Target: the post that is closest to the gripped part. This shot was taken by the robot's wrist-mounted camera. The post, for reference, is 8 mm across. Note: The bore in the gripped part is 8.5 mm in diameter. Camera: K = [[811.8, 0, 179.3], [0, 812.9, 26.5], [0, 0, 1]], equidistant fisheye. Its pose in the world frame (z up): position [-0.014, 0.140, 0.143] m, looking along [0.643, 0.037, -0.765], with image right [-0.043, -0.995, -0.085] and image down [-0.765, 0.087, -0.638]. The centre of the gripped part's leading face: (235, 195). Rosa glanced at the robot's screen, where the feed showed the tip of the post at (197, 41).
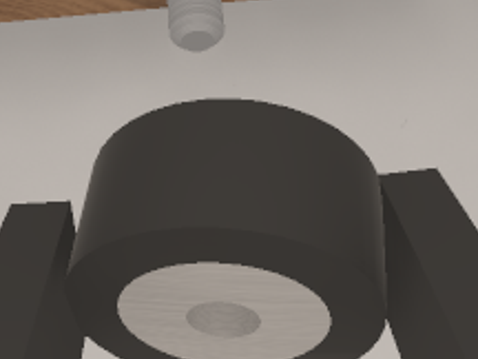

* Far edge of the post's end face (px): (198, 51)
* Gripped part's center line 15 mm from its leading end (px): (225, 296)
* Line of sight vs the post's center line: 51 deg
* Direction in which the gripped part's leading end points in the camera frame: [0.12, -0.65, 0.75]
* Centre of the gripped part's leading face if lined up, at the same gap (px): (208, 192)
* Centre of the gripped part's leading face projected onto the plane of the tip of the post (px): (221, 46)
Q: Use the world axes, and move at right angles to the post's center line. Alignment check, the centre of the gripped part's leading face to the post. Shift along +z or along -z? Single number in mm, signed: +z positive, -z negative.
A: 1.5
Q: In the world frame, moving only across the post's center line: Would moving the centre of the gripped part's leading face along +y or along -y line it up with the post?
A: +y
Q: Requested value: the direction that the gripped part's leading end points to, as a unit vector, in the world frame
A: [0.97, -0.15, -0.17]
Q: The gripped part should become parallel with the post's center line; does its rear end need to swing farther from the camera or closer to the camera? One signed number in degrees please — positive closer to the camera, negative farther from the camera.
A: -10
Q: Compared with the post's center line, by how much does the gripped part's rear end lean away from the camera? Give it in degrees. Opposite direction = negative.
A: -10
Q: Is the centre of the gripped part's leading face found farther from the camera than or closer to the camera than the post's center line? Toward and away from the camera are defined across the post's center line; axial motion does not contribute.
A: Farther
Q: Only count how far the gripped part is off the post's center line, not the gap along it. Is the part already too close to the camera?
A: No
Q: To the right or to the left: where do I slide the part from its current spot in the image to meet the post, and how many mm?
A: To the left, 3.4 mm
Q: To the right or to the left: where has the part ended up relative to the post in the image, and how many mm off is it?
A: To the right, 3.4 mm
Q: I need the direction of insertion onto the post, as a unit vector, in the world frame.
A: [1.00, 0.00, 0.00]
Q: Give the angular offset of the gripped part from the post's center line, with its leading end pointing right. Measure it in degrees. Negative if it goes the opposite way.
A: 9
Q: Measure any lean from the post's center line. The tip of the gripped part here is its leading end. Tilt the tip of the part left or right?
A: Left
